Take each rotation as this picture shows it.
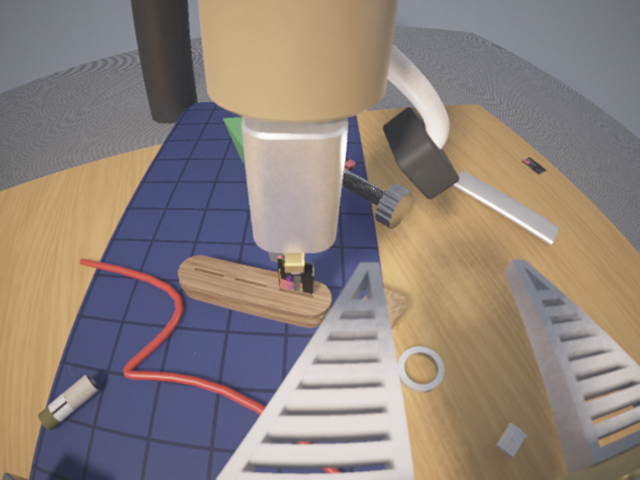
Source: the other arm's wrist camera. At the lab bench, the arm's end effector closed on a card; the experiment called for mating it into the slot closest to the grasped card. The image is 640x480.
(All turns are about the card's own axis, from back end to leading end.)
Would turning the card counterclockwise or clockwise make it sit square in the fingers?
counterclockwise

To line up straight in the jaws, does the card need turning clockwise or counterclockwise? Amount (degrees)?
counterclockwise, 15°

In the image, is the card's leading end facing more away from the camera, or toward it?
away
